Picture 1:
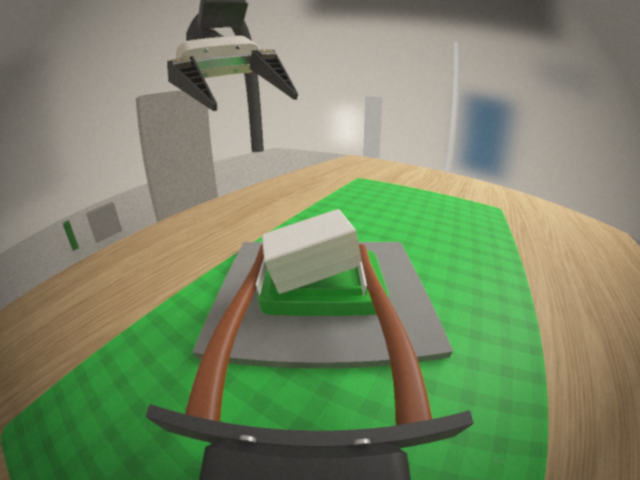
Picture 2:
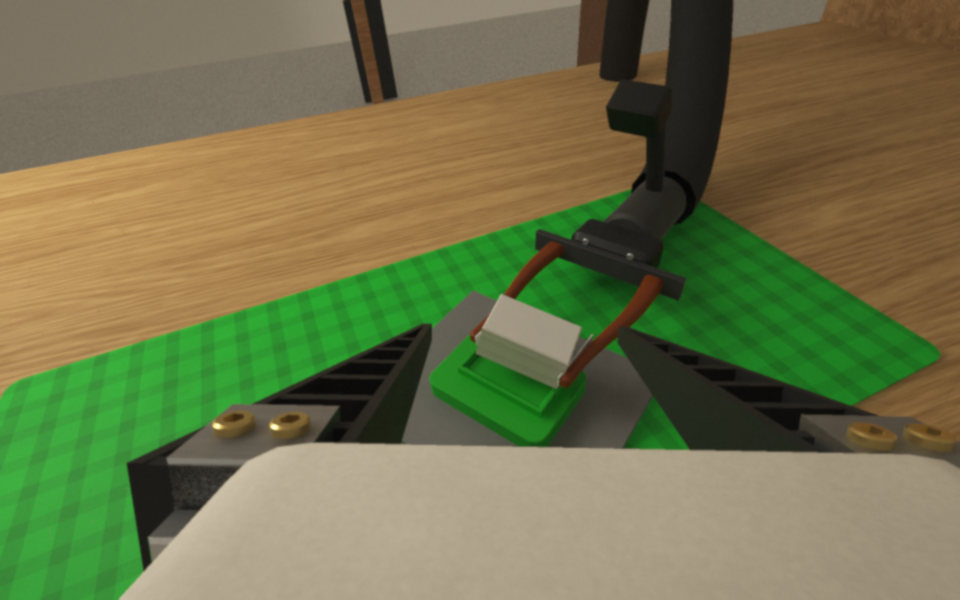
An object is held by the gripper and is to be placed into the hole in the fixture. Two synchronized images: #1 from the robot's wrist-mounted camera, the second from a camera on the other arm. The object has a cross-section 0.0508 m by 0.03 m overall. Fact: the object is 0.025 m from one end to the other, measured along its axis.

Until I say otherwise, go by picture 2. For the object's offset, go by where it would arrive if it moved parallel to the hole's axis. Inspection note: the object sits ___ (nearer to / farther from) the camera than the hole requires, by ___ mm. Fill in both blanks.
Farther from, 4.4 mm

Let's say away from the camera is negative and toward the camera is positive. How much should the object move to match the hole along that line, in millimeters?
+4.4 mm

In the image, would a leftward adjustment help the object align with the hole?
Yes

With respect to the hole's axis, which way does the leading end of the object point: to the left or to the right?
Left

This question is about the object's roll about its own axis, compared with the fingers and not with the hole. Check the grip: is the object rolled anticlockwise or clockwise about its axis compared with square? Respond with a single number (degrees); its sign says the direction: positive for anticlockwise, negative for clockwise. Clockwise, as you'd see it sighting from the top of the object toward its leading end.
14.2

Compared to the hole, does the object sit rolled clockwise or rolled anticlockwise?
Anticlockwise

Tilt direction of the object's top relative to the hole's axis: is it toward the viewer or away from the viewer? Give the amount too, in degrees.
4.8° toward

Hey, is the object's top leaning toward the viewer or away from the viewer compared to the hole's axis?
Toward
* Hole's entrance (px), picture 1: (318, 269)
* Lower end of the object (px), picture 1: (315, 266)
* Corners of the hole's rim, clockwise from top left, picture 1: (282, 256), (354, 256), (360, 283), (276, 283)
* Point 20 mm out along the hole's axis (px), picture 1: (318, 243)
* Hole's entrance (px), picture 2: (515, 366)
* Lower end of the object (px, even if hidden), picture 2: (523, 353)
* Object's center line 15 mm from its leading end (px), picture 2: (529, 338)
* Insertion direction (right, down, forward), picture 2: [0.07, 0.74, 0.67]
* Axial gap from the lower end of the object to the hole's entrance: 7.3 mm
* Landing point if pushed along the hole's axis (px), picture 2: (523, 361)
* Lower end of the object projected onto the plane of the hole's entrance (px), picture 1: (315, 275)

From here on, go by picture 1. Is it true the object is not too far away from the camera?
Yes

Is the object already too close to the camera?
Yes
